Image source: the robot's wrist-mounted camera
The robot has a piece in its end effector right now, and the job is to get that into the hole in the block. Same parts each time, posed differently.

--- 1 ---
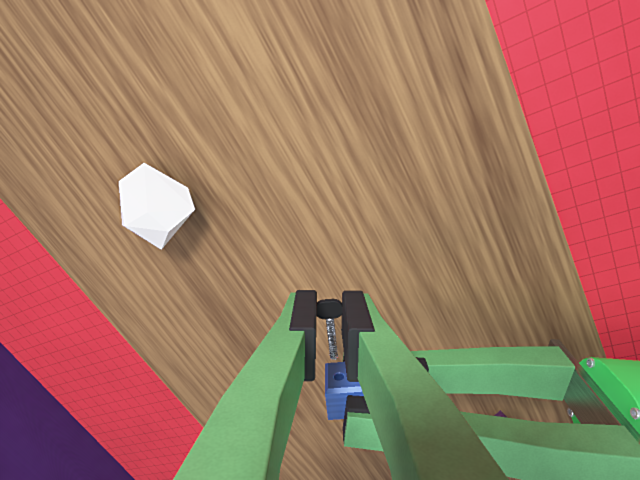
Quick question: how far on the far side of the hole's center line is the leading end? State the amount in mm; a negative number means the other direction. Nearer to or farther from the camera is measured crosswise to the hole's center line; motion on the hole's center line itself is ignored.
0.9
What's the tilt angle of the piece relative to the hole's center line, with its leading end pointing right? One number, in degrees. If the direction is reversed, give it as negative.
0
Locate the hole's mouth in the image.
x=338, y=376

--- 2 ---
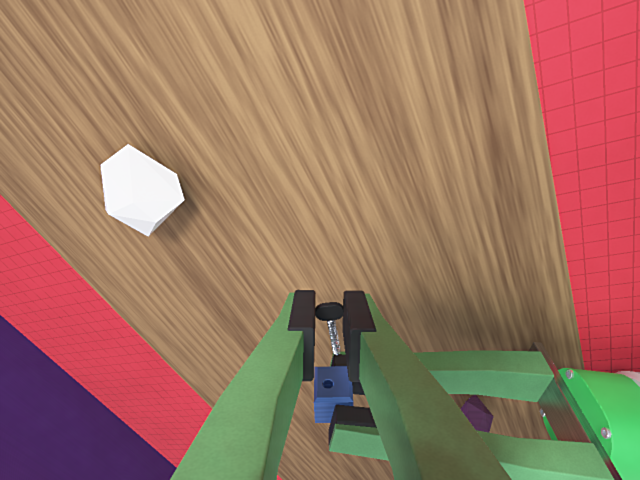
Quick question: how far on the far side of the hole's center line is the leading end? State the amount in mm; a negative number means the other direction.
6.8
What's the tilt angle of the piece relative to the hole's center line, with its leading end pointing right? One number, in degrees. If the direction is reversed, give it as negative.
7
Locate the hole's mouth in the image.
x=328, y=383

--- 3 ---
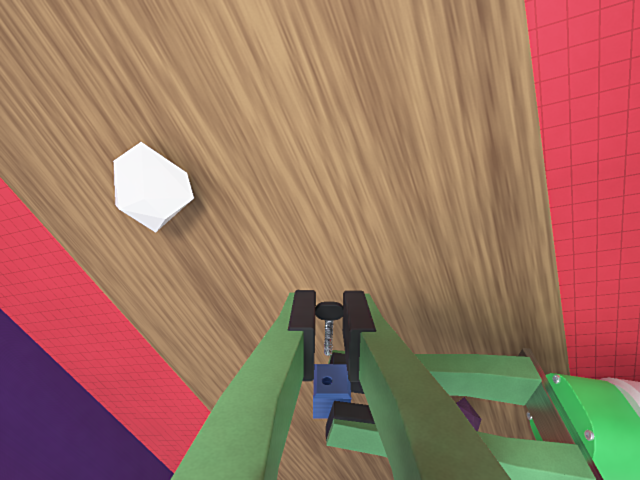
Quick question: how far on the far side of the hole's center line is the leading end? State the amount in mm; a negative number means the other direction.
0.0
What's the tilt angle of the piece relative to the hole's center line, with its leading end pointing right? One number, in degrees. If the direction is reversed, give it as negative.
0
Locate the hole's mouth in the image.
x=327, y=380
